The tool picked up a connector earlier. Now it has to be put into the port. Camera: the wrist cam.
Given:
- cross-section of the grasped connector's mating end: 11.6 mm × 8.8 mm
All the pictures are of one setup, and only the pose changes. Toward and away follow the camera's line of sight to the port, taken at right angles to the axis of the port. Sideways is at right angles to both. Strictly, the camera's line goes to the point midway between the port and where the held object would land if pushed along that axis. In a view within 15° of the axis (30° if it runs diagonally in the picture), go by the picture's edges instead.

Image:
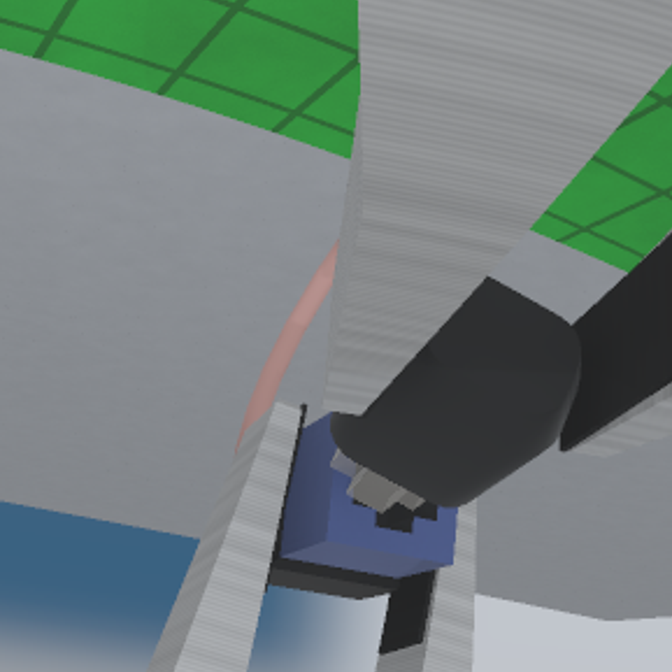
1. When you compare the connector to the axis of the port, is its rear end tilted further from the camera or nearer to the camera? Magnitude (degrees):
nearer, 9.3°
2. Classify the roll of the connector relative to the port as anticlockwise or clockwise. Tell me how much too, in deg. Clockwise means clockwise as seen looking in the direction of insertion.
clockwise, 19.9°
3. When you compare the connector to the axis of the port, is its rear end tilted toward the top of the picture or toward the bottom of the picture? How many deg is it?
up, 6.8°
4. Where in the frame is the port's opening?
[397, 486]
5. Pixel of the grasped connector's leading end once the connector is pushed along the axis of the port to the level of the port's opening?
[371, 469]
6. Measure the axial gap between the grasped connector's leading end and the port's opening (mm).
2.9 mm

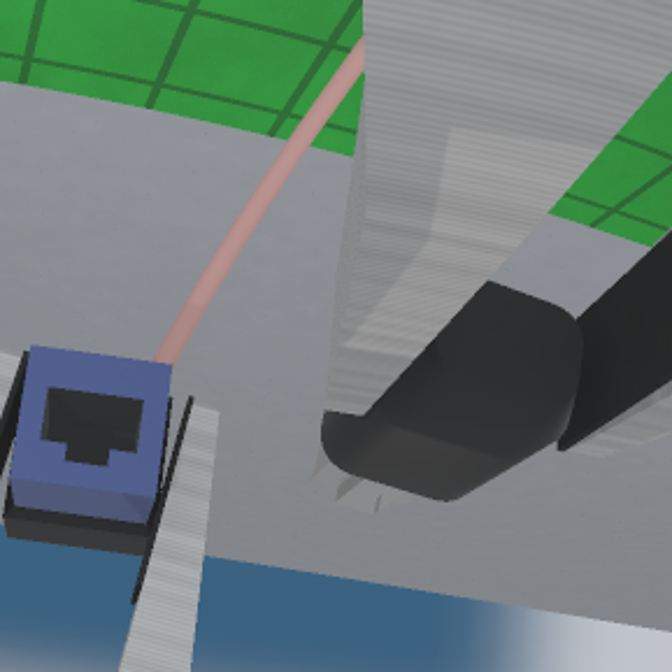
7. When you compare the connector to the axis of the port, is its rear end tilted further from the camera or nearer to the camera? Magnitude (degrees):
further, 1.4°
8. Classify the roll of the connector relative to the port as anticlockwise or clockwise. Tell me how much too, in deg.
clockwise, 7.1°
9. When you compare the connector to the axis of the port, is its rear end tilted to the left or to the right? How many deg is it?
right, 2.2°
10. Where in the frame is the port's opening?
[92, 419]
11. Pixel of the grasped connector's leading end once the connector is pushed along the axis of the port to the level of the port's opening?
[357, 471]
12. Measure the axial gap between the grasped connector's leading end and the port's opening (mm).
2.6 mm

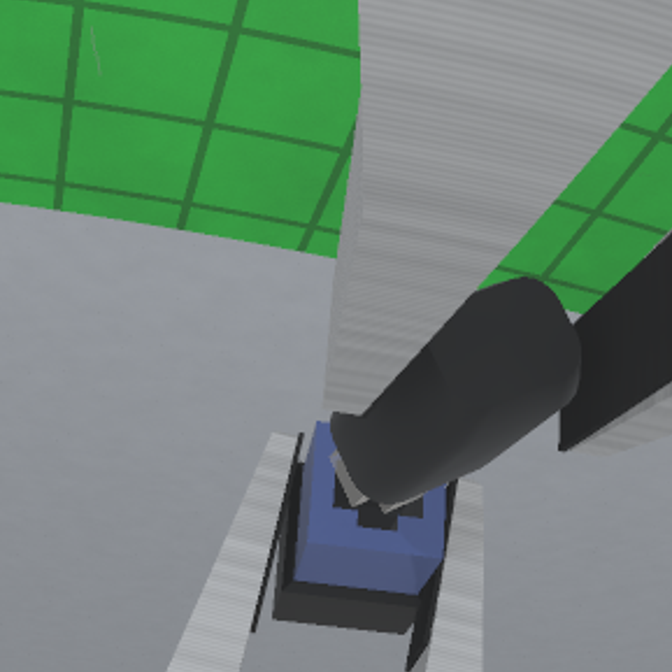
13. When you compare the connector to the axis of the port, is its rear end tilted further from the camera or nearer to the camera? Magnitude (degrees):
nearer, 6.4°
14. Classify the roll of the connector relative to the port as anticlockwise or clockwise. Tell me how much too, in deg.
anticlockwise, 30.8°
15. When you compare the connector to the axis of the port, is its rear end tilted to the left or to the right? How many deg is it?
right, 7.2°
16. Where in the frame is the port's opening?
[379, 488]
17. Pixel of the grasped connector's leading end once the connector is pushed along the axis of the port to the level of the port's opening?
[369, 493]
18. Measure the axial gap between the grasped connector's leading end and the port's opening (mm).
9.2 mm

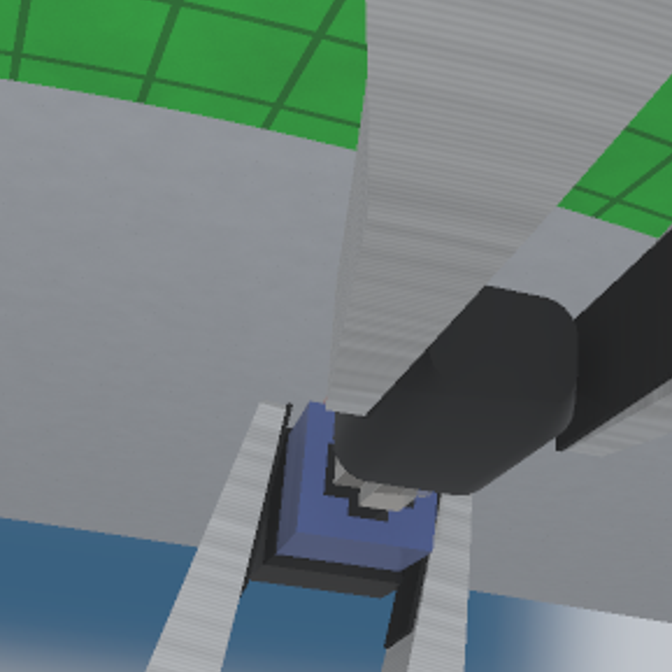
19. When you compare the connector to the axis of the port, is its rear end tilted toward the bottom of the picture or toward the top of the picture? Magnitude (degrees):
0.0°
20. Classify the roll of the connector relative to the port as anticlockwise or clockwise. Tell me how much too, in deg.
0.0°
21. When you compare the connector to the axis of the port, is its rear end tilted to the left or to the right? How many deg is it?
0.0°
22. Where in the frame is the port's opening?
[371, 475]
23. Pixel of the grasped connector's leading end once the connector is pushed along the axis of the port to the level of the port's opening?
[371, 475]
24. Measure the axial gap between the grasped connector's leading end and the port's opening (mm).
5.3 mm

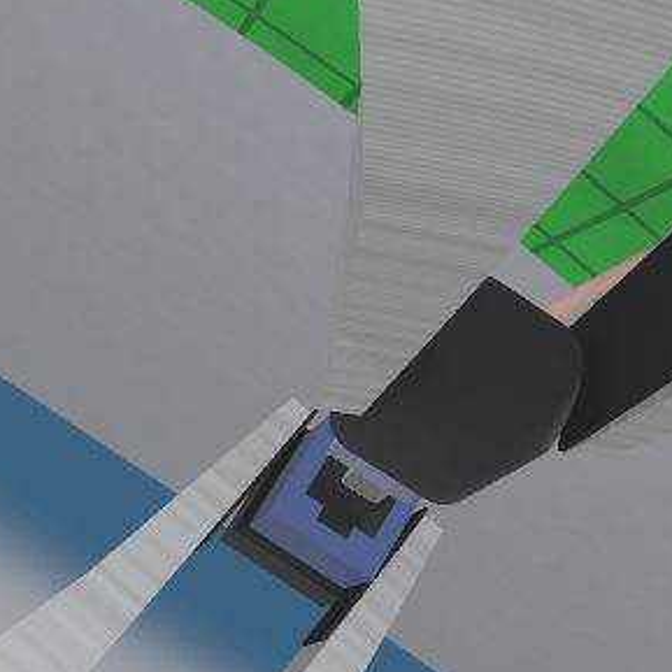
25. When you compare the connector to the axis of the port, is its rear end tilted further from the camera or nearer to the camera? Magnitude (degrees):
nearer, 0.4°
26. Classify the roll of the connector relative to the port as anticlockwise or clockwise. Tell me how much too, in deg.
anticlockwise, 1.2°
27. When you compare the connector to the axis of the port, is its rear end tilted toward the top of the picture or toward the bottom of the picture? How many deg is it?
up, 2.9°
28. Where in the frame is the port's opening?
[351, 496]
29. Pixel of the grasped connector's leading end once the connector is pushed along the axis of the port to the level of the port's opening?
[331, 486]
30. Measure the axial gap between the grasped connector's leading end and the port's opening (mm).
23.5 mm

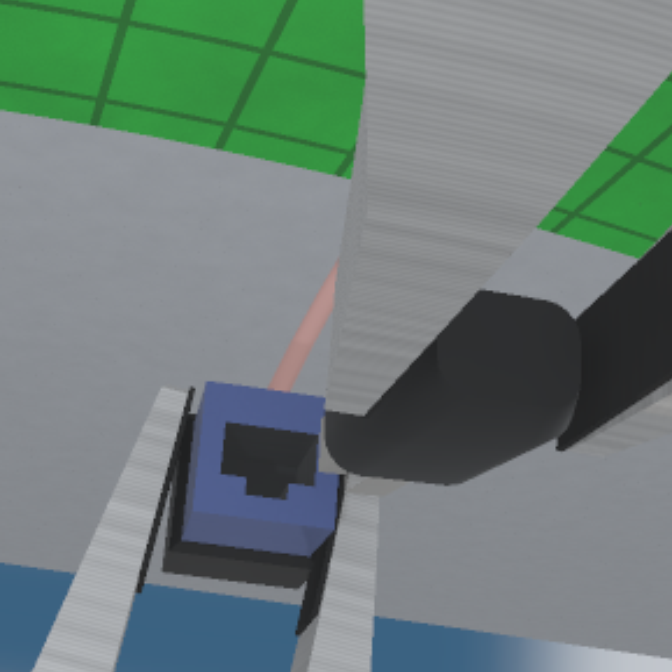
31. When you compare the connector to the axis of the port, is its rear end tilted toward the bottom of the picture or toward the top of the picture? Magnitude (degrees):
down, 5.3°
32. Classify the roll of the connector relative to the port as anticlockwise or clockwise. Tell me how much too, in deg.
anticlockwise, 2.9°
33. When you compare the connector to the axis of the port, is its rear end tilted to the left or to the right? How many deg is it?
right, 3.1°
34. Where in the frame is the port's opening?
[270, 454]
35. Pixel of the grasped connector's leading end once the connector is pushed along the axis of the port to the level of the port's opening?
[356, 461]
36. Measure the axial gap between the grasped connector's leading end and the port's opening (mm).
4.4 mm

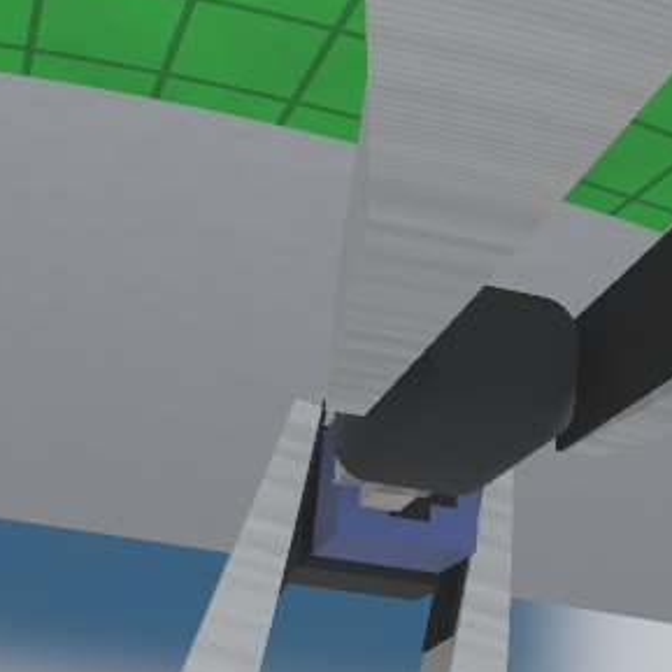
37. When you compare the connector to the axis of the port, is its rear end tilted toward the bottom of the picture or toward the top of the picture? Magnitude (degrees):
down, 0.1°
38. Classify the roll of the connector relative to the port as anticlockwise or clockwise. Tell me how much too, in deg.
0.0°
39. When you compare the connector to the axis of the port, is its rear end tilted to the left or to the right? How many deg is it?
right, 0.1°
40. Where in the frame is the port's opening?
[412, 474]
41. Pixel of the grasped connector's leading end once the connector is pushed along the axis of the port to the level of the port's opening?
[381, 465]
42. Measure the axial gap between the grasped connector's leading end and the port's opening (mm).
0.2 mm

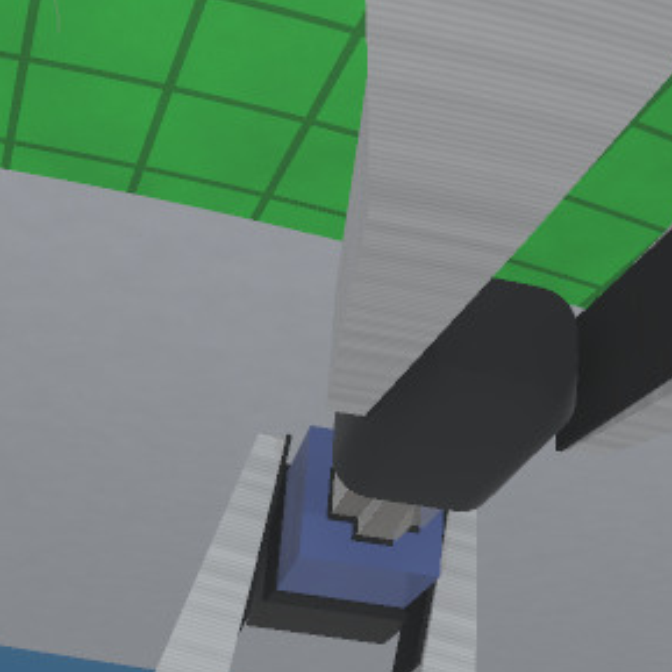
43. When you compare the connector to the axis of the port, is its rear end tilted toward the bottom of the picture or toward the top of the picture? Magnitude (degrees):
0.0°
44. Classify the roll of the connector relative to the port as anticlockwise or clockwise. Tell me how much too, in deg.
anticlockwise, 0.3°
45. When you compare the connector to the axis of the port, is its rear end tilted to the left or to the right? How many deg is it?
0.0°
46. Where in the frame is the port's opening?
[375, 500]
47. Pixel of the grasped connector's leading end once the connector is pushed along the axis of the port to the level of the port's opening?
[375, 501]
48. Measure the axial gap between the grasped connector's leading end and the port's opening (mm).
2.2 mm
